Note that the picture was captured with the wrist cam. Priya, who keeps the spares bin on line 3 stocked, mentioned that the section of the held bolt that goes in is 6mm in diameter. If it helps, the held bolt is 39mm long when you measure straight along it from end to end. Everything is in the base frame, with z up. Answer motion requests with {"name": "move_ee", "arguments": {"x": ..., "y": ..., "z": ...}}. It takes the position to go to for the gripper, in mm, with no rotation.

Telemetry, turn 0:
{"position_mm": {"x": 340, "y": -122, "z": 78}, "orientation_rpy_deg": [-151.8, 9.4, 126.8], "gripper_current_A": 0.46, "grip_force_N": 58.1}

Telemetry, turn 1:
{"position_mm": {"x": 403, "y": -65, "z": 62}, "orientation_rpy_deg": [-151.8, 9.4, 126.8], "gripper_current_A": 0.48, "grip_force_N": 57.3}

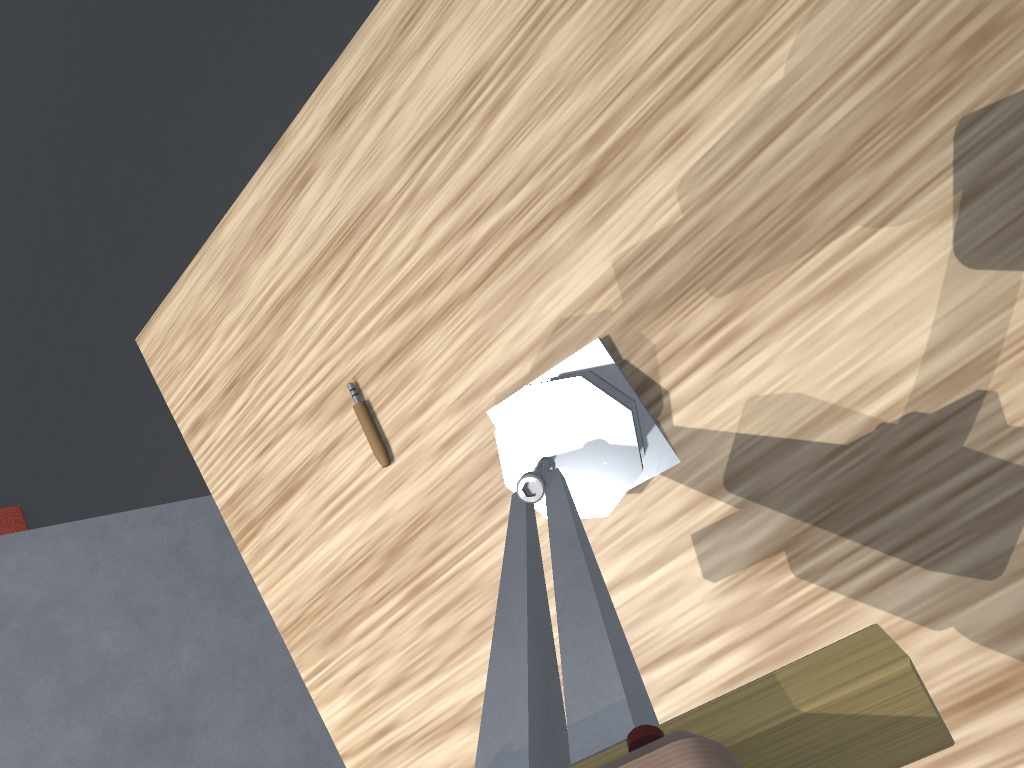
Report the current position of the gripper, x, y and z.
{"x": 403, "y": -65, "z": 62}
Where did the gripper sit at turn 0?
{"x": 340, "y": -122, "z": 78}
